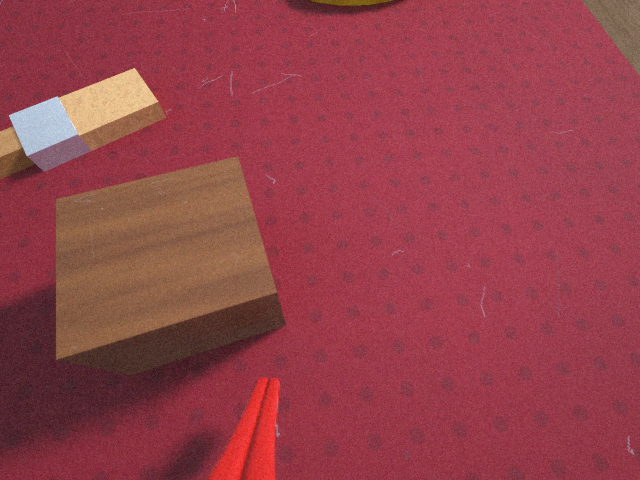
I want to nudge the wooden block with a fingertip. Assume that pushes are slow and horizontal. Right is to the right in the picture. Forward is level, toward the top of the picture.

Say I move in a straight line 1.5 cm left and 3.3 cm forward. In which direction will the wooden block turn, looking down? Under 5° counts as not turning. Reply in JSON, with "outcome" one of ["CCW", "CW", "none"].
{"outcome": "CCW"}
